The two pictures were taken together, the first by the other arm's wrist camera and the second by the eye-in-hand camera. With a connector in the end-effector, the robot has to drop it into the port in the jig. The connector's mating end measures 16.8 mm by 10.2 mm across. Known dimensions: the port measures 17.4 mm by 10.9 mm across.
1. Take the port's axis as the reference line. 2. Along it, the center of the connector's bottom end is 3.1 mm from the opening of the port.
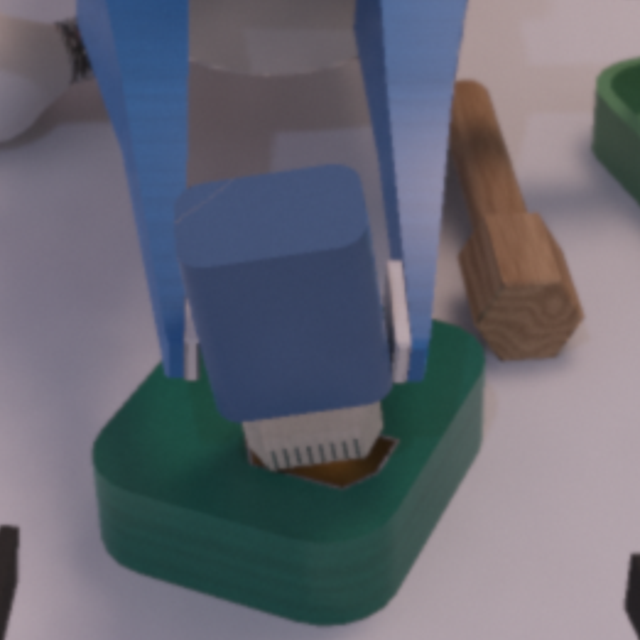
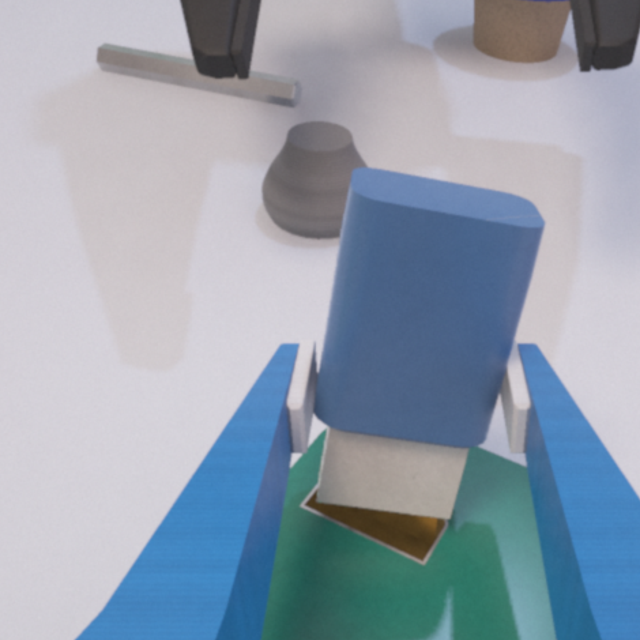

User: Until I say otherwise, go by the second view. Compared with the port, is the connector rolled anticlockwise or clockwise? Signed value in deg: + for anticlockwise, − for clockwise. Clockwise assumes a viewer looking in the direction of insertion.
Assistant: 27
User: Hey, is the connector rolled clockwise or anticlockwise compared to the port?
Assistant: anticlockwise
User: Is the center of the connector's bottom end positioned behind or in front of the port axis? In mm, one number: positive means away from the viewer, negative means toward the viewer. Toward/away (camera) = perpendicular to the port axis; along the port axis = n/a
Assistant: 0
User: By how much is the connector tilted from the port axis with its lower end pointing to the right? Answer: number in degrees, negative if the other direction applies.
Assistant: -6
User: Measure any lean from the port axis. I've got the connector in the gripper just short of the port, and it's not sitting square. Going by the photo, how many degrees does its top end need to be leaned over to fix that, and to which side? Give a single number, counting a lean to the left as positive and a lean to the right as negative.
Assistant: 6°
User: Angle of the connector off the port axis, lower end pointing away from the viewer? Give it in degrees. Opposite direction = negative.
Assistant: -14
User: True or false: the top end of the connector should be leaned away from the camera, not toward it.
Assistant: False
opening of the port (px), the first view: (315, 449)
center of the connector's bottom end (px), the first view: (315, 431)
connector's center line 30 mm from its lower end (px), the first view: (280, 269)
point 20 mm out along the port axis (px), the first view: (311, 318)
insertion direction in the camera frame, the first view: [0.04, 0.84, 0.55]
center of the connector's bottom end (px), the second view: (383, 487)
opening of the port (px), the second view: (382, 504)
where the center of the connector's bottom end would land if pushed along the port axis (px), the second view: (381, 502)
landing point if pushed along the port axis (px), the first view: (315, 450)
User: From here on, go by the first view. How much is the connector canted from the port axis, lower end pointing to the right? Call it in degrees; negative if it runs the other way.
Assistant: 6
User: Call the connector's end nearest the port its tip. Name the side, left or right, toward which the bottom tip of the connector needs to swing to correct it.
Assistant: left
